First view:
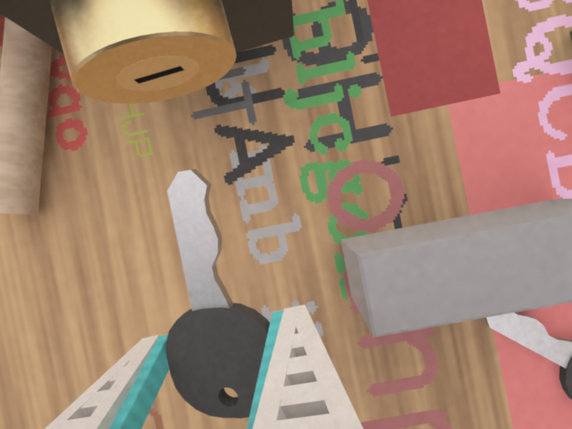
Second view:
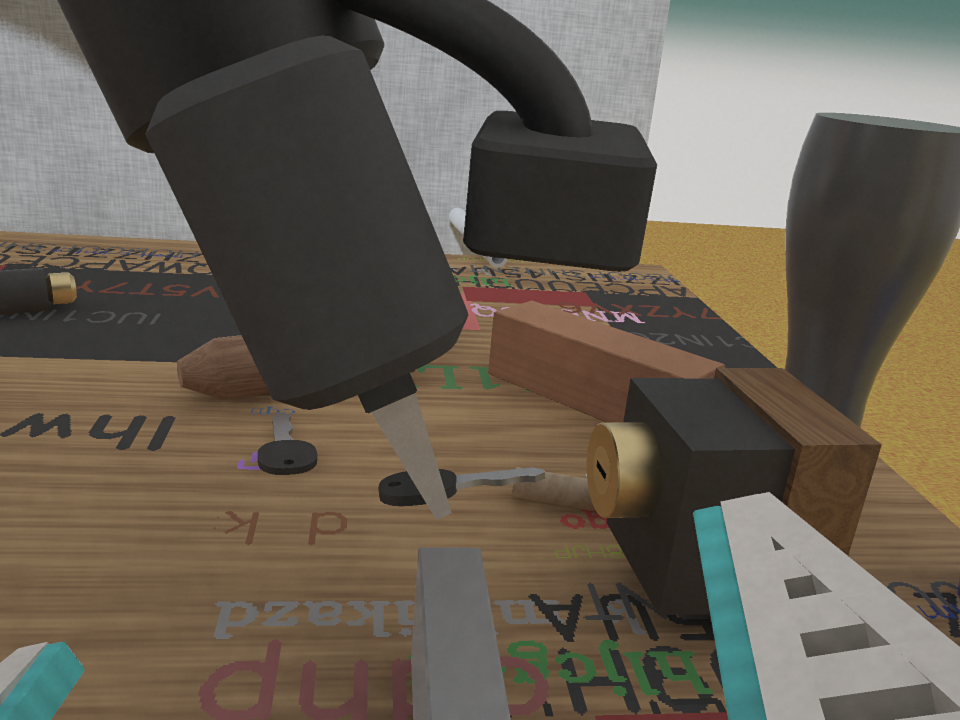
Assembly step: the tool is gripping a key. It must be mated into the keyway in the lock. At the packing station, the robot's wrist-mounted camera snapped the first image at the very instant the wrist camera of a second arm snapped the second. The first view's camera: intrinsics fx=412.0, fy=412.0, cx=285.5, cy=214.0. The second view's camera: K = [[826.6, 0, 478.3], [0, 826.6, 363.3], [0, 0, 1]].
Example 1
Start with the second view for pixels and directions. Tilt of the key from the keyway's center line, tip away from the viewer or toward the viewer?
toward
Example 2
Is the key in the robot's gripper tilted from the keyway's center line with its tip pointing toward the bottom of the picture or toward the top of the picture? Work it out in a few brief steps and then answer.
Tip at [544, 474]
30 mm back along its center line: [439, 484]
If it were straight, that would be at [440, 475]
The difference has a component of 8.7 px toward the bottom of the picture
At about 3.6 px/mm, that's 8.7 / 3.6 = 2.4 mm
Its rear end leans asin(2.4 / 30) = 5° that way, so its tip points toward the top of the picture
Final answer: up
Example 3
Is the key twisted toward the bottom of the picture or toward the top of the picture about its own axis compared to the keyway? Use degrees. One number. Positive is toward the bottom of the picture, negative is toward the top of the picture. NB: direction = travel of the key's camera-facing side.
-12
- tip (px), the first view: [186, 170]
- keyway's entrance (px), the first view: [159, 74]
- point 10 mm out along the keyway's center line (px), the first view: [174, 131]
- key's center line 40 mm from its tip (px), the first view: [228, 379]
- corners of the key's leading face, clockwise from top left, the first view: [178, 171], [183, 170], [195, 168], [190, 169]
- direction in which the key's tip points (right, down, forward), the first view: [-0.16, -0.97, -0.17]
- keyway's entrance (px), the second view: [601, 470]
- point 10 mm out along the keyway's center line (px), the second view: [568, 470]
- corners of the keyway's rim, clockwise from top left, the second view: [597, 459], [606, 474], [605, 481], [596, 466]
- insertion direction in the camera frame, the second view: [0.98, 0.01, 0.19]
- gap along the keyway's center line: 16.8 mm
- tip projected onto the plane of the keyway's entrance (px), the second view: [600, 472]
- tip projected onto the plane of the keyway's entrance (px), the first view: [161, 76]
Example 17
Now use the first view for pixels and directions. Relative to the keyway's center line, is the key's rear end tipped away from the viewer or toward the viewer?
away
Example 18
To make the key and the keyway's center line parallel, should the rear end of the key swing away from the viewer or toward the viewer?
toward
